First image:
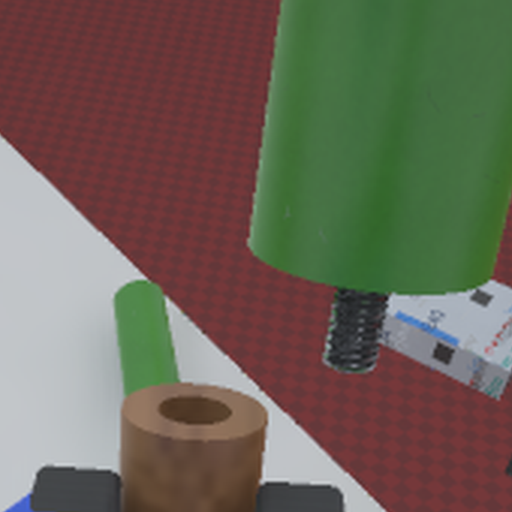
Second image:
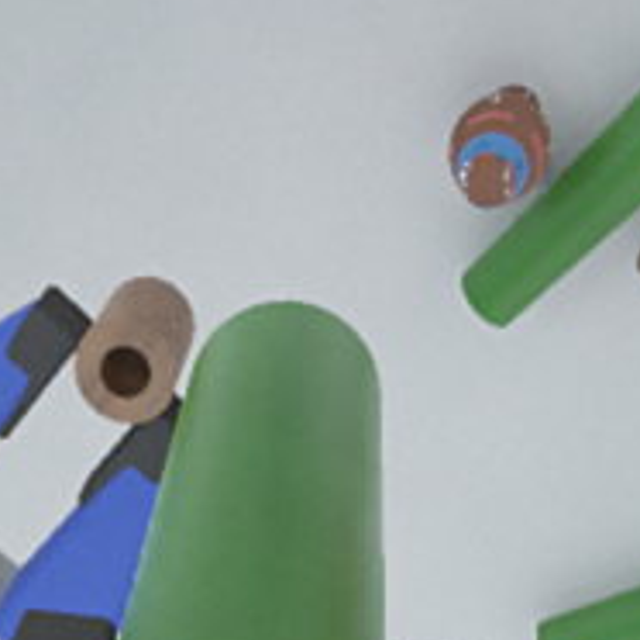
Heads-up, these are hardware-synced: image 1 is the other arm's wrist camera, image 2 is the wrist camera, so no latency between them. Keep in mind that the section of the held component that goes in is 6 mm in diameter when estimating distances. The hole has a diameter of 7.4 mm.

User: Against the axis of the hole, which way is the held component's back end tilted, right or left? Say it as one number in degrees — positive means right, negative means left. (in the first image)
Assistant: 1.8

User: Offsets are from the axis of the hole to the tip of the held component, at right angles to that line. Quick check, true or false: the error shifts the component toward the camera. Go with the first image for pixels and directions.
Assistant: False

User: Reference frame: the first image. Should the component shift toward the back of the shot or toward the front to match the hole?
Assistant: Toward the front

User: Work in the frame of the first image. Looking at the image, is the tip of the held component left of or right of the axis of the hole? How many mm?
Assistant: right, 15 mm

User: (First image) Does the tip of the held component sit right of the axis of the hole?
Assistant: yes

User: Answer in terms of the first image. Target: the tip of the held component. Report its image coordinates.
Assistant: (348, 364)

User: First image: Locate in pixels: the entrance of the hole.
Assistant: (194, 410)

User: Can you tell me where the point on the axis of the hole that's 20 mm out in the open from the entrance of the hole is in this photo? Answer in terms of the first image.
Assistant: (210, 199)

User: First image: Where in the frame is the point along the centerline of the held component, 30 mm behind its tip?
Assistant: (404, 64)

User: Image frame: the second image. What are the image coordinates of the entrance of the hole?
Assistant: (125, 372)

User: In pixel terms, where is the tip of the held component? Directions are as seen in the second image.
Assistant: (287, 370)

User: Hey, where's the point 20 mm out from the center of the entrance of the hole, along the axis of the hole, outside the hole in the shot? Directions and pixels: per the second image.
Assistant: (100, 420)

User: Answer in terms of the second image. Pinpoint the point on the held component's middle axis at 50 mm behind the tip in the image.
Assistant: (267, 529)

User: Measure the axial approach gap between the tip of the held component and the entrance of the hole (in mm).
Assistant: 0 mm

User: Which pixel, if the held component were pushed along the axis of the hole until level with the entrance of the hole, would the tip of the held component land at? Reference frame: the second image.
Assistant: (287, 370)

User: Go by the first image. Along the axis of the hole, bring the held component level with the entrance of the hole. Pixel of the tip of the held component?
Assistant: (348, 366)

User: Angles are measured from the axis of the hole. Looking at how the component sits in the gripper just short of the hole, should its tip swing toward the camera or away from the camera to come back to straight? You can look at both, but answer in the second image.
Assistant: Its tip should swing 1.6° away from the camera.

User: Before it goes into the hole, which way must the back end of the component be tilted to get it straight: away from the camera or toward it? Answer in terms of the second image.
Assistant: The back end must be tilted 1.6° toward the camera.
